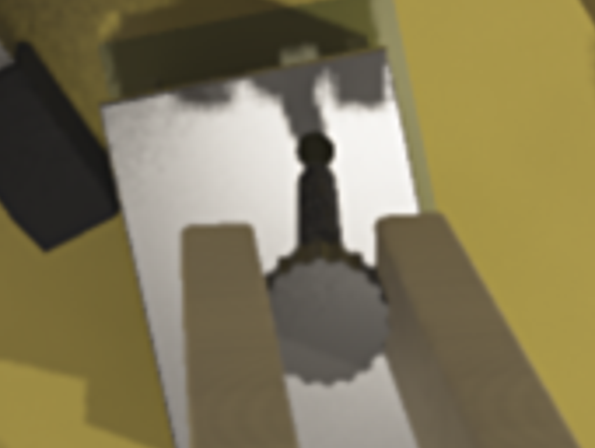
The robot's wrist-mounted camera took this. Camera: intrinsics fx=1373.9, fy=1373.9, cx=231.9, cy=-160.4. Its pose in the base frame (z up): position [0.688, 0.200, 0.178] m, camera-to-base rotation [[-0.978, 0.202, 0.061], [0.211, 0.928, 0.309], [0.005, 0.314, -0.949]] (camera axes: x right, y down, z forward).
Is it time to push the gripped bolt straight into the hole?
Yes. It's lined up and straight, so push it straight in.

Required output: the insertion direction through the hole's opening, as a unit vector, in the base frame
[0.00, 0.23, -0.97]

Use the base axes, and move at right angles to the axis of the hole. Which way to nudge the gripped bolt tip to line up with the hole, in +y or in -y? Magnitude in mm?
0 mm

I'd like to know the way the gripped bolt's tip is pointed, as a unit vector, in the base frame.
[0.00, 0.23, -0.97]

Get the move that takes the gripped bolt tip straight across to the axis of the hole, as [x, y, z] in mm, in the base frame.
[0.0, 0.0, 0.0]

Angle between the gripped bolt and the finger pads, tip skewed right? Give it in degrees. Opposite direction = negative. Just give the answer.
6

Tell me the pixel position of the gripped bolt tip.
(317, 181)

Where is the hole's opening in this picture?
(315, 151)

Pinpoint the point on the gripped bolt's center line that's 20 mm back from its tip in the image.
(320, 247)

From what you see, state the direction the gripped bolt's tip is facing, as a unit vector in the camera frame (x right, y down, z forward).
[0.04, -0.09, 0.99]

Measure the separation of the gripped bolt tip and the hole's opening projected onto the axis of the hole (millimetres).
11

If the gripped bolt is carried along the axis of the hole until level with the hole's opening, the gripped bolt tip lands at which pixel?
(315, 151)

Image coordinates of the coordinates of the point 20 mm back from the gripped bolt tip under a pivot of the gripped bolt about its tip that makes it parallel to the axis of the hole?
(320, 247)

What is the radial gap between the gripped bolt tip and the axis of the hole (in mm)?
0
